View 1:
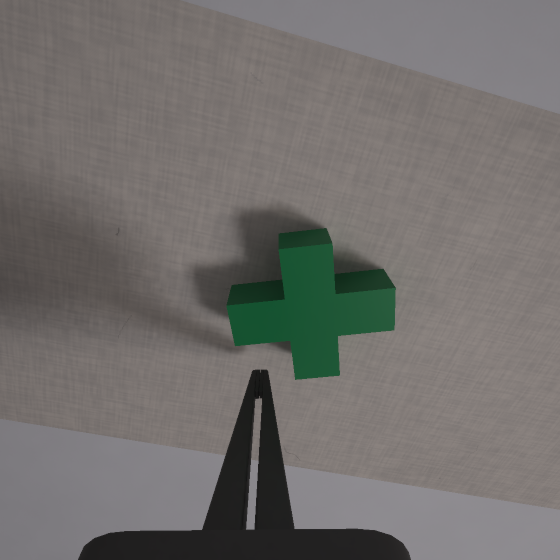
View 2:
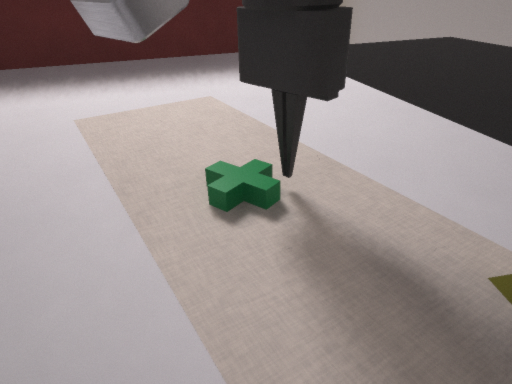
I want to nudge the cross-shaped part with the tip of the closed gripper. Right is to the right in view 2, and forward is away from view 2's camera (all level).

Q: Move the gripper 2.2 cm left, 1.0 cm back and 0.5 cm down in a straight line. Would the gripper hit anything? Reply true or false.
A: true
